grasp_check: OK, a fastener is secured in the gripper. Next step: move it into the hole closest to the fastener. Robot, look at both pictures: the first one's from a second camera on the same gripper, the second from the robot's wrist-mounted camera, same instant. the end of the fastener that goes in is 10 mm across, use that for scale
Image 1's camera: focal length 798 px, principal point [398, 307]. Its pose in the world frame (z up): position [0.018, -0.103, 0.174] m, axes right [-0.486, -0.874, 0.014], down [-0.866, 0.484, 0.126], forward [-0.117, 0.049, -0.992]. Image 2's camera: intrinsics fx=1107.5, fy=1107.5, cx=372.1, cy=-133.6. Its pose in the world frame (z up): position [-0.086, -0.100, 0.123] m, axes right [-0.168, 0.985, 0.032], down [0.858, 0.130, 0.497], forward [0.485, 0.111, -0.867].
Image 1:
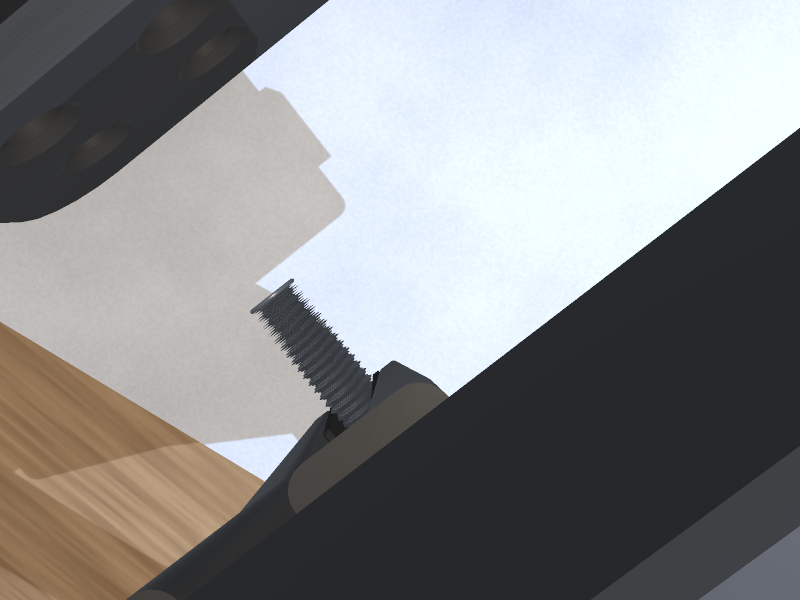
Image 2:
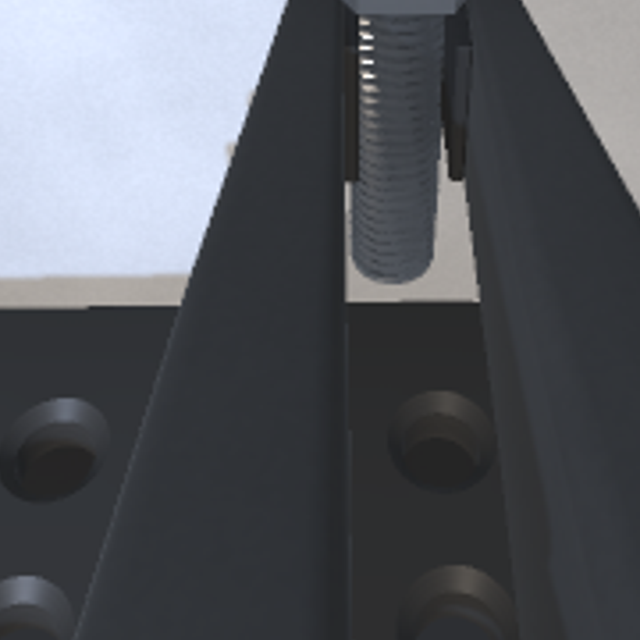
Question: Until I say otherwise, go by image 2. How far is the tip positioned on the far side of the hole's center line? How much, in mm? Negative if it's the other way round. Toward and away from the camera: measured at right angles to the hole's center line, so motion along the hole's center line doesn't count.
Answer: -2.4
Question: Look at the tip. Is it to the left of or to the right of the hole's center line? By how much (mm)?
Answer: Left, 7.4 mm
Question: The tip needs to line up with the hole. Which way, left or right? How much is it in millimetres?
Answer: Right, 7.4 mm
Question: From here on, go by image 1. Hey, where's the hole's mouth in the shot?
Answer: [98, 147]
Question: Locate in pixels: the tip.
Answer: [270, 294]
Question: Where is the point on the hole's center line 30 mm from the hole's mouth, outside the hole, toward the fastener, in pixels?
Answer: [209, 283]
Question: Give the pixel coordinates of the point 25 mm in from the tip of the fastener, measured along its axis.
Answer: [359, 403]
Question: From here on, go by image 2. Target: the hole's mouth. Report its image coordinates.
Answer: [441, 440]
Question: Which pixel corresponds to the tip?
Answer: [391, 252]
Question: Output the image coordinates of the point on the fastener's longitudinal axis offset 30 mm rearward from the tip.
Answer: [398, 48]
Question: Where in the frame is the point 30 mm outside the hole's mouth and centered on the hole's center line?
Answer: [452, 288]
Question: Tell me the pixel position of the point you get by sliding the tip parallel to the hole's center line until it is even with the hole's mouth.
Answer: [385, 452]
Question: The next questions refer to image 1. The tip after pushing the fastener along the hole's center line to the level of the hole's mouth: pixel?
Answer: [129, 118]
